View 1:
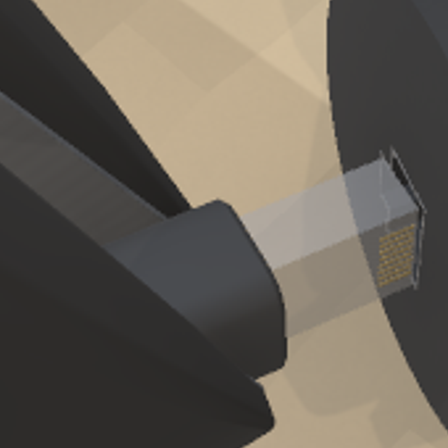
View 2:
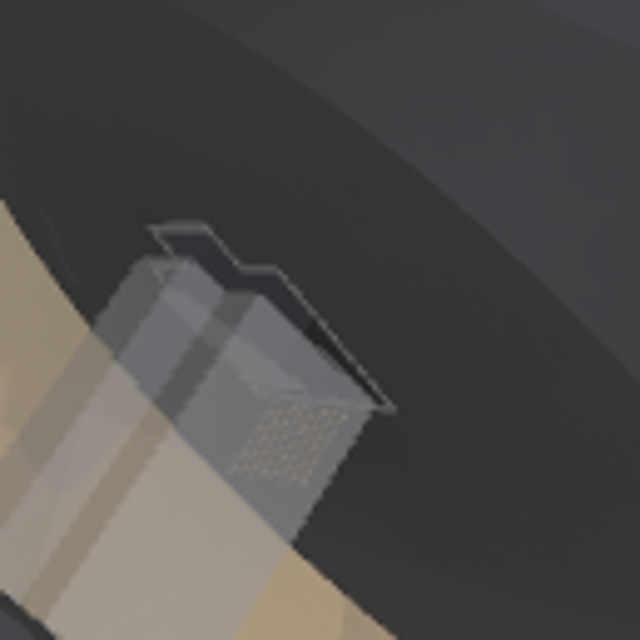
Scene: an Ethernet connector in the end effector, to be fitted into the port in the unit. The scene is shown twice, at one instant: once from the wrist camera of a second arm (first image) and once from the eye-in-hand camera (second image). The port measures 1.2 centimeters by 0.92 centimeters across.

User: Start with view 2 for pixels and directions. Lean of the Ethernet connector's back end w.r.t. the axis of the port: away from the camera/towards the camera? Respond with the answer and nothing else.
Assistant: Away
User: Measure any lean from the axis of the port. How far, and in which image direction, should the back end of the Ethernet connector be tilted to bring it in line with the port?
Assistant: 6° to the left
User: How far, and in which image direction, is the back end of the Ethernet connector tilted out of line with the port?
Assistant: 6° to the right
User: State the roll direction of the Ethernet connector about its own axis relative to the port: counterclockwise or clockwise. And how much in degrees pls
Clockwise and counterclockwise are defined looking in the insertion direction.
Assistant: Counterclockwise, 1°
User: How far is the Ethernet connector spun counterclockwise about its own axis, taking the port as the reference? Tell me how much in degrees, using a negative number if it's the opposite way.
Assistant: +1
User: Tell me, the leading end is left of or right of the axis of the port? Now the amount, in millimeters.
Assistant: 0 mm
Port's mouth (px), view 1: (404, 220)
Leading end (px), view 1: (399, 222)
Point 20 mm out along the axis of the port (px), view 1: (202, 283)
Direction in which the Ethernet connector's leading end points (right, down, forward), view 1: [0.89, -0.40, 0.23]
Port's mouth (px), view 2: (267, 333)
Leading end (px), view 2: (259, 342)
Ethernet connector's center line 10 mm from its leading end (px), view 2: (121, 554)
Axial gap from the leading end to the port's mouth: 0 mm
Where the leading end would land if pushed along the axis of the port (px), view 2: (266, 333)
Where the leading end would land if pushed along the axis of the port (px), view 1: (404, 220)
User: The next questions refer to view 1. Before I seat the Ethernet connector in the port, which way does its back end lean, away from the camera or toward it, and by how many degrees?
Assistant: Toward the camera, by 3 degrees.
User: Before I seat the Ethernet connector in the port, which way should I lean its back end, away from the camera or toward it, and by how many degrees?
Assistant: Away from the camera, by 3 degrees.
